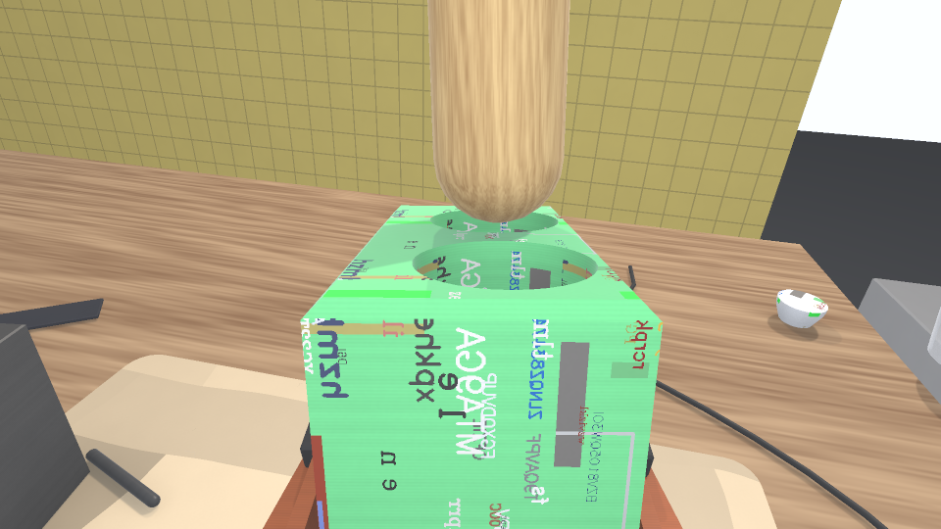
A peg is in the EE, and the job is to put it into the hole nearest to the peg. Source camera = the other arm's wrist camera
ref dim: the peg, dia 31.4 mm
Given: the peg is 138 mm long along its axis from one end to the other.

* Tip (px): (498, 220)
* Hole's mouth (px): (493, 219)
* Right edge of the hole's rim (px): (557, 220)
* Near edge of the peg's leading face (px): (498, 222)
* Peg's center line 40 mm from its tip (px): (498, 48)
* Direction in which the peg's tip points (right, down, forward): [0.02, 0.95, 0.30]
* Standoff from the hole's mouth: 1.1 mm
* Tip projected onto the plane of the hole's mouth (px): (497, 224)
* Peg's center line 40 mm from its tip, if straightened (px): (501, 49)
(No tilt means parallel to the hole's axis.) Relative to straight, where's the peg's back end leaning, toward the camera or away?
It's leaning toward the camera.
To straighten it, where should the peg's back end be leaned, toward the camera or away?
It should be leaned away from the camera.
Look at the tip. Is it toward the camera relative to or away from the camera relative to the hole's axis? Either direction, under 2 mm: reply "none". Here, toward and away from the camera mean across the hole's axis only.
Toward
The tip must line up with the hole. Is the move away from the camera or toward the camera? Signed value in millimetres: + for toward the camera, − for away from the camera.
-6.6
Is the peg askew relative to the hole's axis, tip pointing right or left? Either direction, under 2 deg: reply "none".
none
